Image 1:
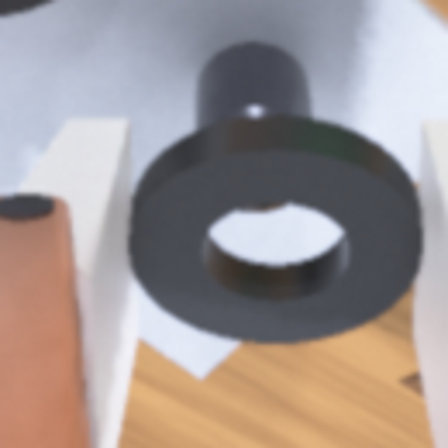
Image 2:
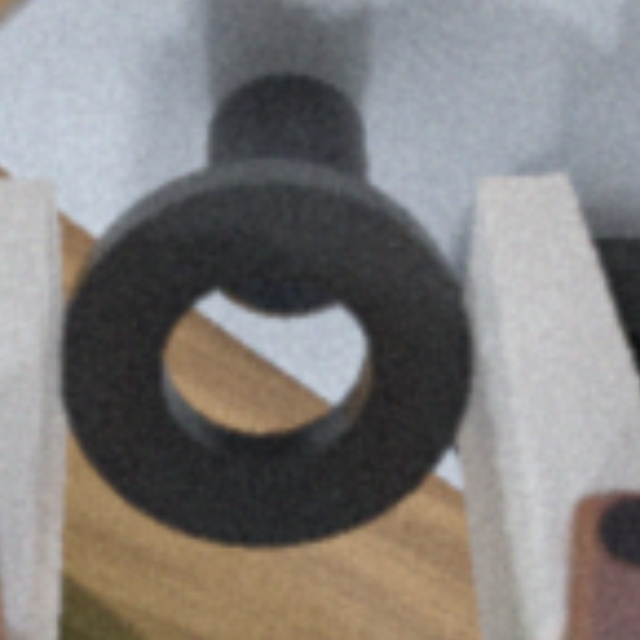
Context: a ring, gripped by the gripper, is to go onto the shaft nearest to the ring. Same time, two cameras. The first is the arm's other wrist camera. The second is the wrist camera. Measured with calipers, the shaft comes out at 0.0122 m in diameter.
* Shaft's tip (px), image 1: (256, 170)
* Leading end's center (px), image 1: (275, 216)
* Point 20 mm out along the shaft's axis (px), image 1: (261, 287)
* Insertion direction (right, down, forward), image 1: [-0.03, -0.53, 0.85]
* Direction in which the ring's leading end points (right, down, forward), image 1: [0.00, -0.74, 0.68]
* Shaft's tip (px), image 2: (288, 267)
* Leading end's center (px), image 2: (264, 344)
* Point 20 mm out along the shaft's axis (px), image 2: (290, 462)
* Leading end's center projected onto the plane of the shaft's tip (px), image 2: (264, 267)
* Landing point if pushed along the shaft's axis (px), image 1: (272, 170)

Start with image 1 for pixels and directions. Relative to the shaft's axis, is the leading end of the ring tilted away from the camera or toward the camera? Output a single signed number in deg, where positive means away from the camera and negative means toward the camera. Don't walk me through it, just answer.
-15.7

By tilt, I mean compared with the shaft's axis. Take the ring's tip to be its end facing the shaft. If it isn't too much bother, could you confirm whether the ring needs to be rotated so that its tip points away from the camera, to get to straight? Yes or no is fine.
Yes

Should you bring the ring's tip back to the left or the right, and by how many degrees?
The left, 2.4°

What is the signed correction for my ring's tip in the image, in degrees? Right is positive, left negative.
-2.4°

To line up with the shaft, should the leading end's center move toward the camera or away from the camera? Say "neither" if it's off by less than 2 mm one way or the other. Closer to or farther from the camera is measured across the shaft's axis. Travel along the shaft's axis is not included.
neither
